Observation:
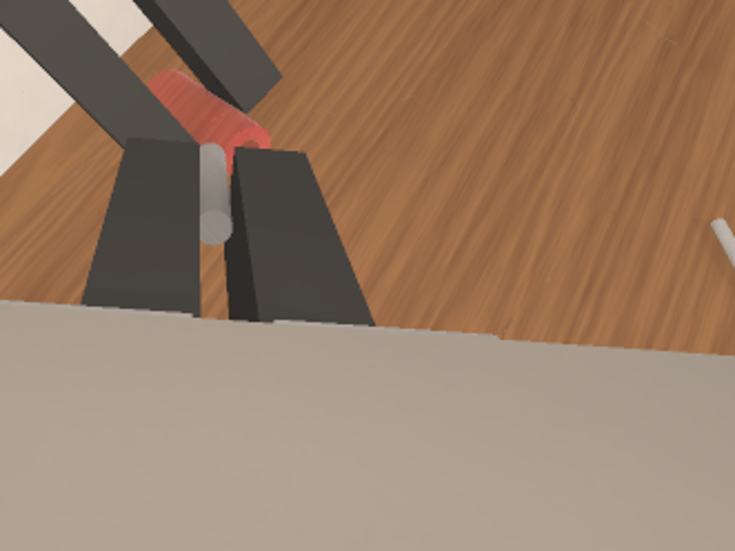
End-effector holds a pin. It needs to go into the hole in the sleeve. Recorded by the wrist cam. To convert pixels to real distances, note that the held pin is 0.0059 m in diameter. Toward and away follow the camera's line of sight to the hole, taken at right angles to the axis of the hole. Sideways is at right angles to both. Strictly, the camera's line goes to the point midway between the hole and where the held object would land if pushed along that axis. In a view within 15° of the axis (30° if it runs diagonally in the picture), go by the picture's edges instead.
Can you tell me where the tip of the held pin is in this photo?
[210, 157]
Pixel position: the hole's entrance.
[248, 152]
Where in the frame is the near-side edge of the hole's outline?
[240, 146]
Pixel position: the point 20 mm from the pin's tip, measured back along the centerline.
[212, 194]
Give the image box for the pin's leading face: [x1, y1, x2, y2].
[195, 143, 225, 171]
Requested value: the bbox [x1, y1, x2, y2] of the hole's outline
[236, 139, 259, 165]
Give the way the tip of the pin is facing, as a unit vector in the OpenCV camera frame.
[-0.03, -0.36, 0.93]
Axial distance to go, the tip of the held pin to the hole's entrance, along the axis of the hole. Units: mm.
10 mm
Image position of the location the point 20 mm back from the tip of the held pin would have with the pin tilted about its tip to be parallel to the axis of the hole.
[270, 205]
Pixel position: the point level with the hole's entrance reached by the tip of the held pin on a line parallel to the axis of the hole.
[183, 136]
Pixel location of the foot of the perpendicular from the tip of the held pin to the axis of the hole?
[276, 172]
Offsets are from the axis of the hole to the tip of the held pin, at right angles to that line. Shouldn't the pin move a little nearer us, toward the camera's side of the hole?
No
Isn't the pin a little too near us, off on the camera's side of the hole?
Yes
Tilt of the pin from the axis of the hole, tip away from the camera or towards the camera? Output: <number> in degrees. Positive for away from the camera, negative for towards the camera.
+31
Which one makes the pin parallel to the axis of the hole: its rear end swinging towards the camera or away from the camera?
Away
